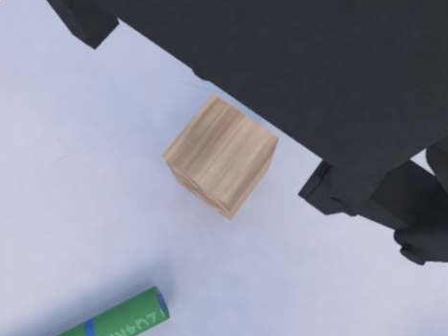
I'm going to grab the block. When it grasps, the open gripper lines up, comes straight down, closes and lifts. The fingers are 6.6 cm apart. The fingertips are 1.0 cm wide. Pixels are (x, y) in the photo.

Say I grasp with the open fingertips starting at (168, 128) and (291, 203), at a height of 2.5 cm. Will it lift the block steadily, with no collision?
Yes.
